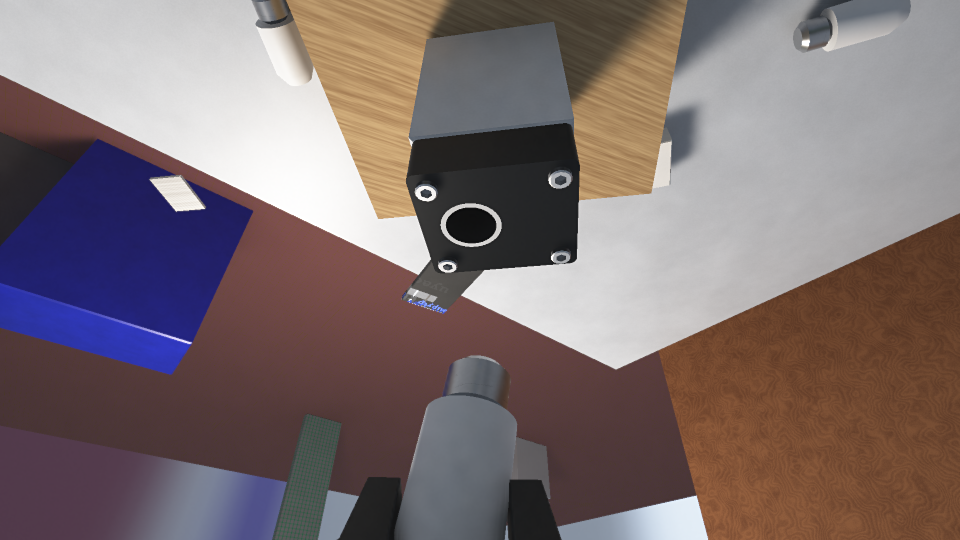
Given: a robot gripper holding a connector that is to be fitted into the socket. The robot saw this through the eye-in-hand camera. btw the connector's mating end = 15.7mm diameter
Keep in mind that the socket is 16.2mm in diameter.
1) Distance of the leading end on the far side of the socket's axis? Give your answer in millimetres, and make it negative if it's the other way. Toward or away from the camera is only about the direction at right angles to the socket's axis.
0
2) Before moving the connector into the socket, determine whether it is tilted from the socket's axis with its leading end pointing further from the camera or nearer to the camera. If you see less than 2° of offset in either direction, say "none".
further
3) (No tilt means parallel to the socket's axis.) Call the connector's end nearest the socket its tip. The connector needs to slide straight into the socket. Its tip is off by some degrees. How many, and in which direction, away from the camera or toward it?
5 degrees, away from the camera.
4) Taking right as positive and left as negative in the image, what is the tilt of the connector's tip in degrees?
9°
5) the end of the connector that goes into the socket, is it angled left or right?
right
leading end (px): (480, 368)
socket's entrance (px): (471, 226)
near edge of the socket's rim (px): (471, 207)
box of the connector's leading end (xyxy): [459, 355, 502, 380]
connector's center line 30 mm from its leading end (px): (457, 491)
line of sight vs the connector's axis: 58°
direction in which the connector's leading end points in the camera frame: [0.16, -0.70, 0.70]
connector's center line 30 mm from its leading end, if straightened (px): (479, 497)
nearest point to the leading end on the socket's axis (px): (466, 368)
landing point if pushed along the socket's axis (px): (482, 226)
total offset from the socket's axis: 4 mm
